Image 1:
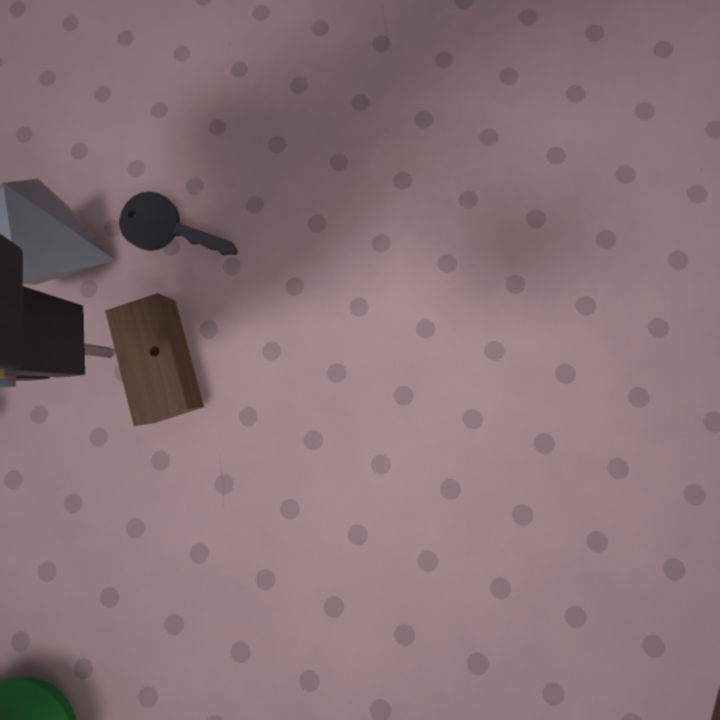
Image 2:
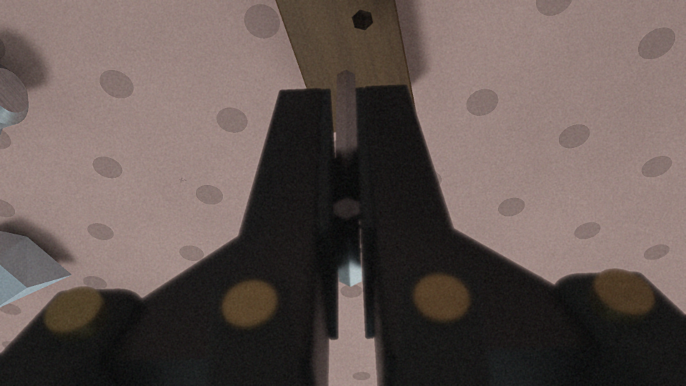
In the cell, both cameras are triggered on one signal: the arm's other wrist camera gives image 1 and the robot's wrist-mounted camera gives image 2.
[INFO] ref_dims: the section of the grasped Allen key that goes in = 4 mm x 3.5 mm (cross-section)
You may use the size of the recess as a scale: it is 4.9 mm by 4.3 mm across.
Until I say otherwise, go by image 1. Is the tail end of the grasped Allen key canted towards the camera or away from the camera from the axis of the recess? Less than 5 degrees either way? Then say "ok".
ok

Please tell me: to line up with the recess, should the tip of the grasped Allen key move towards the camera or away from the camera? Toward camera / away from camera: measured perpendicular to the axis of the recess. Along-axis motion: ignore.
Towards

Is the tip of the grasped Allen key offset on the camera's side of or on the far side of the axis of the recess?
Far side

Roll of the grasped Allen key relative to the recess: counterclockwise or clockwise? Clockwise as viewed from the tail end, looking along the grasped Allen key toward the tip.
Clockwise

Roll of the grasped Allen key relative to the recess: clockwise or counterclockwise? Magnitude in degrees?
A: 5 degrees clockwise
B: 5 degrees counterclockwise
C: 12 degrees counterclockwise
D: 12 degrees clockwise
D
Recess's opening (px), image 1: [154, 351]
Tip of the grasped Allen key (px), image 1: [110, 352]
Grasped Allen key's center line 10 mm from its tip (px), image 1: [88, 349]
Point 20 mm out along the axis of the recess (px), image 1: [120, 345]
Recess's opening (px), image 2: [362, 20]
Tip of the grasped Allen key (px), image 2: [346, 78]
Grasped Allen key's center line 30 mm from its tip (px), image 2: [346, 182]
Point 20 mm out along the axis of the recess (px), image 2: [365, 66]
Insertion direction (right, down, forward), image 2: [0.00, -0.69, 0.73]
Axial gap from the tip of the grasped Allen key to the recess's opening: 20 mm
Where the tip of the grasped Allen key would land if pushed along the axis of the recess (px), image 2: [345, 30]
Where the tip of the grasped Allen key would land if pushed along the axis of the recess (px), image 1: [146, 357]

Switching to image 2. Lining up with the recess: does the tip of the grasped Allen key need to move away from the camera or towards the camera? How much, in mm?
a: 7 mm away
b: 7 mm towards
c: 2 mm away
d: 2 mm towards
d

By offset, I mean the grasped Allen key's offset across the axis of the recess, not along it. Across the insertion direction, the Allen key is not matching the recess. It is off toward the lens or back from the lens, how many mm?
Back from the lens, 2 mm.

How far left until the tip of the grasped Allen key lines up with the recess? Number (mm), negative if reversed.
-4

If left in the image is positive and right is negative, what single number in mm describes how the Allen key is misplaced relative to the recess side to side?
+4 mm
